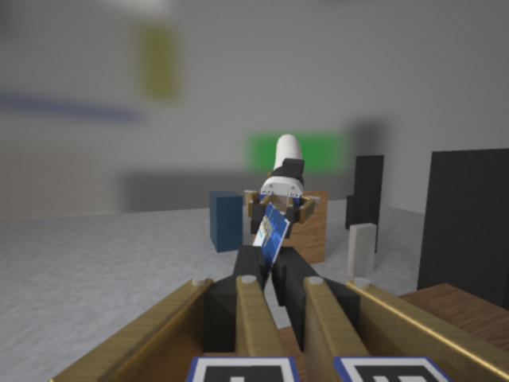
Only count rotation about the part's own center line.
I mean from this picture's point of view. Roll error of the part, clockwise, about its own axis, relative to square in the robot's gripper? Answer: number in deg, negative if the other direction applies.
18
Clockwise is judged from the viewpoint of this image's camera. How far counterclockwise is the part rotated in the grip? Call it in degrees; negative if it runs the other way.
-18
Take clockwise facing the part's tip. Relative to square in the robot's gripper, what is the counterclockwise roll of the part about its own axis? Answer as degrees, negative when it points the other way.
18
